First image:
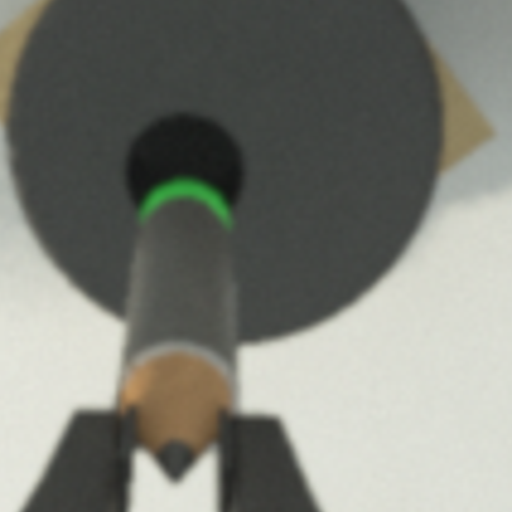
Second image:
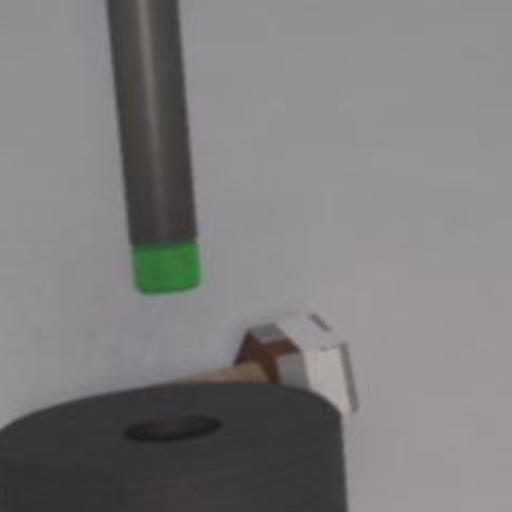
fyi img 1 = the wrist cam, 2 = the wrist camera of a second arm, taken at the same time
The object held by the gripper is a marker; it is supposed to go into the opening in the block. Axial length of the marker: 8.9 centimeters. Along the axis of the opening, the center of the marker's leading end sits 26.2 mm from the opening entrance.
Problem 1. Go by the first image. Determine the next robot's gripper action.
It's lined up and straight, so push it straight in.
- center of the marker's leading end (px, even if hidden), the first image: (184, 224)
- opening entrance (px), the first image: (184, 173)
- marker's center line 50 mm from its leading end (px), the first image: (180, 336)
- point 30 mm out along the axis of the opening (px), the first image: (177, 219)
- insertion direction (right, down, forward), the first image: [0.08, -0.32, 0.94]
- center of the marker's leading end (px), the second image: (168, 289)
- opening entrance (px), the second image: (172, 429)
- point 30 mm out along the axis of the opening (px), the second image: (155, 270)
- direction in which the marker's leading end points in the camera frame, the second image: [0.11, 0.95, 0.31]
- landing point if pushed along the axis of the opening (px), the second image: (182, 427)
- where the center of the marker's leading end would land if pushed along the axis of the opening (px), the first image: (189, 184)

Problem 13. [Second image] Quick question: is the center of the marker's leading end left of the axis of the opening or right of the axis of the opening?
right

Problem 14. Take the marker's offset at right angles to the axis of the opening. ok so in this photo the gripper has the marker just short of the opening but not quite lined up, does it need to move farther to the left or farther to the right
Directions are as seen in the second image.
farther to the left
